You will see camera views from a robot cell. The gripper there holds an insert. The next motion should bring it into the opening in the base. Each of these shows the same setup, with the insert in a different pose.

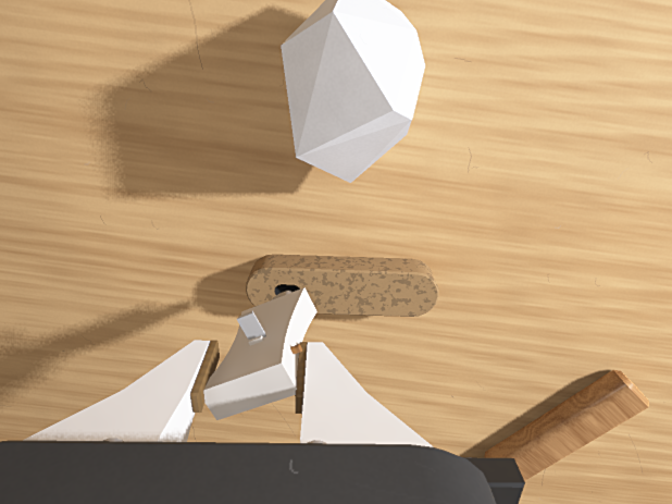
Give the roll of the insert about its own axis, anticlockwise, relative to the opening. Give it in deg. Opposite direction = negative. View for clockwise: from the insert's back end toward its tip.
26
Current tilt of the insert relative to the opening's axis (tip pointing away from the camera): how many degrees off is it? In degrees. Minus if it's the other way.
3
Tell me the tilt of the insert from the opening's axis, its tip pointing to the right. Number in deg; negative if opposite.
4
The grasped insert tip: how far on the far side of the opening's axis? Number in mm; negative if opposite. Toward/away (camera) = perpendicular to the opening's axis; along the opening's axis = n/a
-3
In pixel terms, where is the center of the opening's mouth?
(287, 291)
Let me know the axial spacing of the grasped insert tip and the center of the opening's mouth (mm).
9 mm

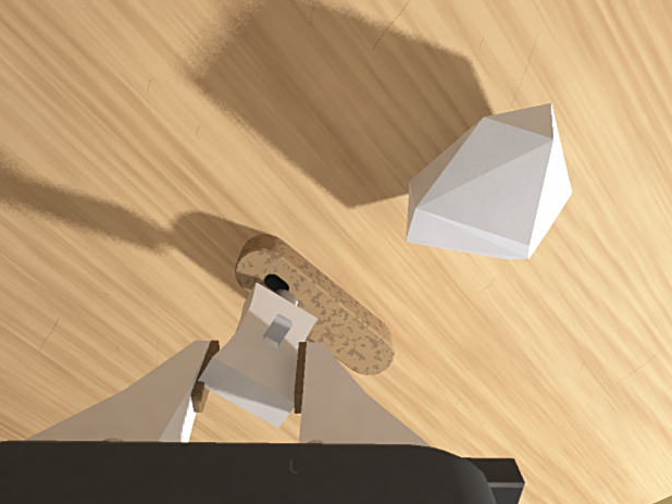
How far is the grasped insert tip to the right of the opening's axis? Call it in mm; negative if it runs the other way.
4
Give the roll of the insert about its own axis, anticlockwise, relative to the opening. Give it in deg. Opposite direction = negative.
12
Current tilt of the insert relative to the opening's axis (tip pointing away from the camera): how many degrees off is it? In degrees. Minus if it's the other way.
3
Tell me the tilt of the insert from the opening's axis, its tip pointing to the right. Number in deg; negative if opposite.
7
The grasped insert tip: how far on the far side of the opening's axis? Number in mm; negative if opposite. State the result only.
3
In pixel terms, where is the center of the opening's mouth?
(276, 284)
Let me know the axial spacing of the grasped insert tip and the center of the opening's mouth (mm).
1 mm

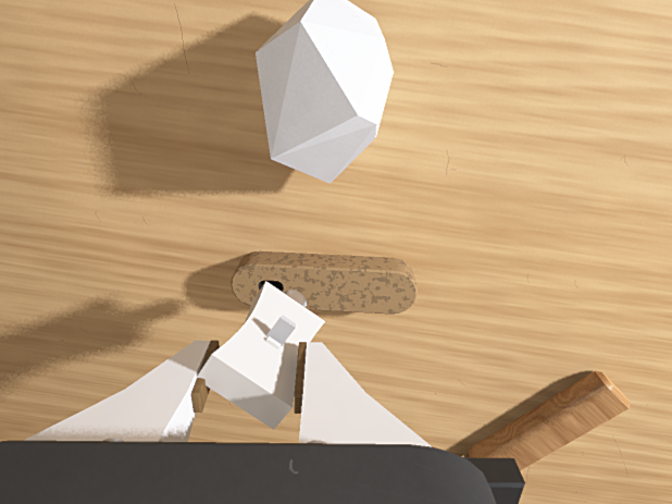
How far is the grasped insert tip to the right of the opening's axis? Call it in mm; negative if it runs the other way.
10
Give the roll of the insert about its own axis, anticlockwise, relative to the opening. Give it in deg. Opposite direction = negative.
-31
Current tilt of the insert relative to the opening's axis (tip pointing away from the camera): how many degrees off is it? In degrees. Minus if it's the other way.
1
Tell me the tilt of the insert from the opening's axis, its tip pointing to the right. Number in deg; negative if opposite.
8
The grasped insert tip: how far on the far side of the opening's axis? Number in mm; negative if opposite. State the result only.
-9
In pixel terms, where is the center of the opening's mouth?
(270, 287)
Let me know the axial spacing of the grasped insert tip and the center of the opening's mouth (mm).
14 mm

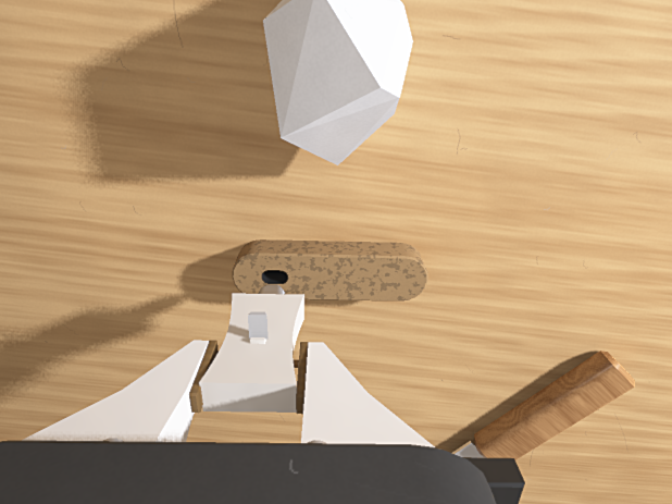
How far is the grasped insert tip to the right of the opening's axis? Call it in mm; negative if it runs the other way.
0
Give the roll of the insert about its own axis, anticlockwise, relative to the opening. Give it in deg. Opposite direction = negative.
0
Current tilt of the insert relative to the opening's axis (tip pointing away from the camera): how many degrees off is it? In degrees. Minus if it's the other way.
0
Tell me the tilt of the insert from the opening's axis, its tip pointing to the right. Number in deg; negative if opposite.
0
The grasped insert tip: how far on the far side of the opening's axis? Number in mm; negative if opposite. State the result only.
0
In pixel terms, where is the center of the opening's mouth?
(274, 277)
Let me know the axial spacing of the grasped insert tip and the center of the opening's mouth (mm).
8 mm

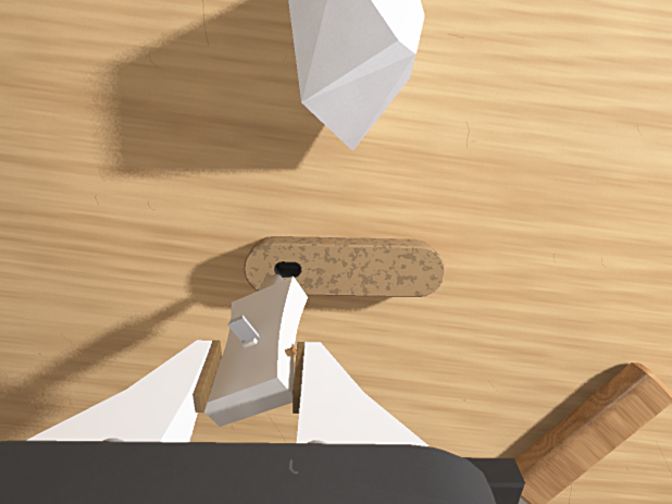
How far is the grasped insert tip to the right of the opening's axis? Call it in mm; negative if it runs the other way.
-4
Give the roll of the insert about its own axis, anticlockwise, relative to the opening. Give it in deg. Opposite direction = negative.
29
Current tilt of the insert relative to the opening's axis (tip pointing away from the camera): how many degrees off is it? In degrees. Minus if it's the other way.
-18
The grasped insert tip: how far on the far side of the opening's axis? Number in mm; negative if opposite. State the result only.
3
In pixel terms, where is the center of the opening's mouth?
(287, 269)
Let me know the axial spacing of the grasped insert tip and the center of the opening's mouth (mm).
5 mm
